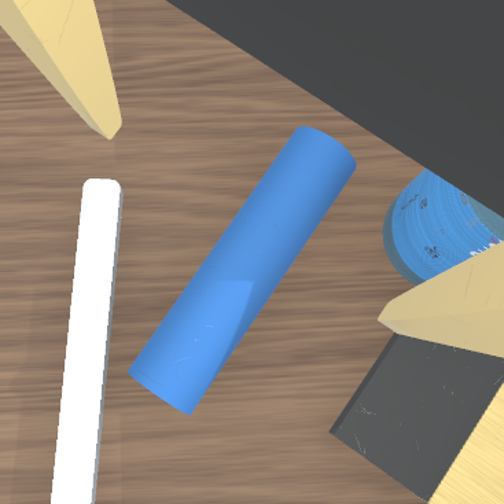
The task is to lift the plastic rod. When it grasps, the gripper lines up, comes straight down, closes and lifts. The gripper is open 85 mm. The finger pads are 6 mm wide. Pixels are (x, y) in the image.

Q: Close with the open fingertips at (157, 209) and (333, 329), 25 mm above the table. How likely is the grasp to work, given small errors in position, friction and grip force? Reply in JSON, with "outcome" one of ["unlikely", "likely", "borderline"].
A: {"outcome": "borderline"}
